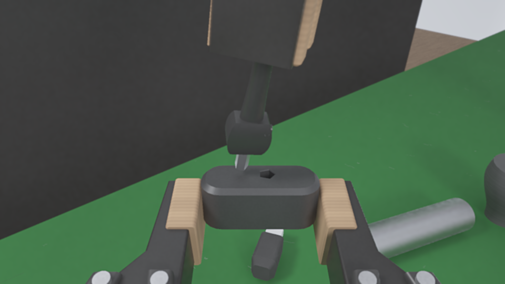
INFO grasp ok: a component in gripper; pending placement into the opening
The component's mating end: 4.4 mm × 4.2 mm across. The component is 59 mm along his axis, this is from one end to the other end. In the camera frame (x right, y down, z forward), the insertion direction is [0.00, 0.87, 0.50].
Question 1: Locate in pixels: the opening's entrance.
(266, 173)
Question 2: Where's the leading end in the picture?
(240, 166)
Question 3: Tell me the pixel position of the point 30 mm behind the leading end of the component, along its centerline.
(256, 94)
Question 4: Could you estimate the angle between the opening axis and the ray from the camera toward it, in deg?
56°
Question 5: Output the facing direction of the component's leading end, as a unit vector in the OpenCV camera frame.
[-0.16, 0.71, 0.69]
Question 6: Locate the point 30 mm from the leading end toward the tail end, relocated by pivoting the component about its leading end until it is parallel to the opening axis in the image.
(239, 80)
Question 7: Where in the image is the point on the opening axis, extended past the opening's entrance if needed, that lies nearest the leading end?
(267, 167)
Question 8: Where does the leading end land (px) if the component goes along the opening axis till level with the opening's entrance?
(240, 172)
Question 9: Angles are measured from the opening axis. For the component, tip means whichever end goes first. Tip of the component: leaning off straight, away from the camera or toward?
Away
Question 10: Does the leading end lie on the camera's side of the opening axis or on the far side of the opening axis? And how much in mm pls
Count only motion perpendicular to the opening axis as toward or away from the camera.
far side, 1 mm
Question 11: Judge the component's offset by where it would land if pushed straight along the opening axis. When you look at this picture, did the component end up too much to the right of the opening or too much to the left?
left
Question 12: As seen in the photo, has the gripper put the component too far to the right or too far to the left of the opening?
It has put it too far to the left.
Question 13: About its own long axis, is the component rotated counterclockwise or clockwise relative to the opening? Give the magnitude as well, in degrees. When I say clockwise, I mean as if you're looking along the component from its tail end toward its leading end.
Hard to tell from this view: somewhere between 11° clockwise and 20° counterclockwise. I'd look again from closer, or from another side.
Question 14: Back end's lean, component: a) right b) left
a
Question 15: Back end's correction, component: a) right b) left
b
